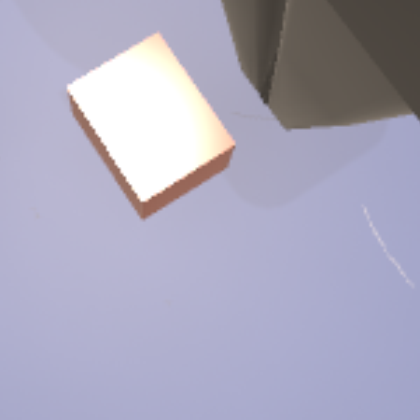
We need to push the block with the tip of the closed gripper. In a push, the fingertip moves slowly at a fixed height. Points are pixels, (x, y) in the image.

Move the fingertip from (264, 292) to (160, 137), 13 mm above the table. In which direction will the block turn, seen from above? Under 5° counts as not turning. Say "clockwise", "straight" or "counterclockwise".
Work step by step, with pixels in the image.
In the image, it goes mostly up.
The center of mass is at (150, 128). Projected to the push's height, it's at (150, 121).
The push's line passes through the center of mass.
Pushing up, through the center of mass, slides it with almost no turn.
Answer: straight
